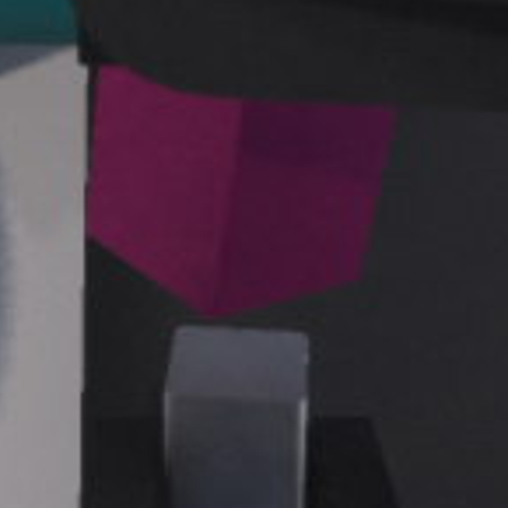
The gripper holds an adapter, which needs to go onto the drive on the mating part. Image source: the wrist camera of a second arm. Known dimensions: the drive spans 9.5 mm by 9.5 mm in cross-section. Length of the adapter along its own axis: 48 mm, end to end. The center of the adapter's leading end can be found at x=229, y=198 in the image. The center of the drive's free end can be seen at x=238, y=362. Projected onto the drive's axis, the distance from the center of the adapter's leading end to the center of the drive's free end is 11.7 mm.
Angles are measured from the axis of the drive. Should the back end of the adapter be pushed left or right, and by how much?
Left, 5°

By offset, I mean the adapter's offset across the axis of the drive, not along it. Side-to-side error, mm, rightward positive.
-1 mm

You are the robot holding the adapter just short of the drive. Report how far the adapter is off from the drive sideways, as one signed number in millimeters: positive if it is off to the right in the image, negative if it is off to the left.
-1 mm

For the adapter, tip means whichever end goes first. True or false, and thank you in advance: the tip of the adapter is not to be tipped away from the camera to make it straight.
True

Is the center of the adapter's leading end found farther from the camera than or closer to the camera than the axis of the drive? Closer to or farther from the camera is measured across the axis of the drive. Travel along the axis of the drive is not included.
Farther

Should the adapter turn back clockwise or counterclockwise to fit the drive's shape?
counterclockwise

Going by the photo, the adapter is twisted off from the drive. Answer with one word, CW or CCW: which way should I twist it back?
CCW
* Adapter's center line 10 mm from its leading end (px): x=244, y=100
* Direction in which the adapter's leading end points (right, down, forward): [-0.05, 0.75, 0.66]
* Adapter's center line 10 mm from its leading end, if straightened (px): x=231, y=62
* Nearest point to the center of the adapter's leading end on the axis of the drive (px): x=240, y=209
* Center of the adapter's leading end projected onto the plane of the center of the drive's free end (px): x=227, y=349
